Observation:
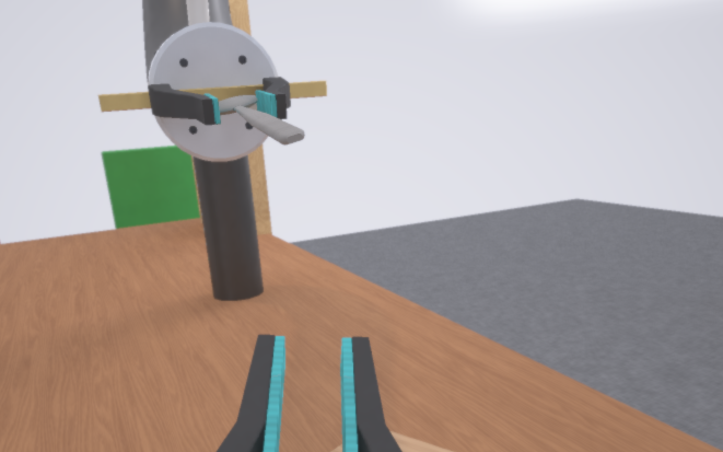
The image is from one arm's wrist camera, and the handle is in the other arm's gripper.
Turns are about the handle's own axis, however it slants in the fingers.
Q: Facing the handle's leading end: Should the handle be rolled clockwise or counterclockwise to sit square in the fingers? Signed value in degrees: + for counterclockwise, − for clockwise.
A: -12
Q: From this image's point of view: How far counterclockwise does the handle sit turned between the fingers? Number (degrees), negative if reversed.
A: 12
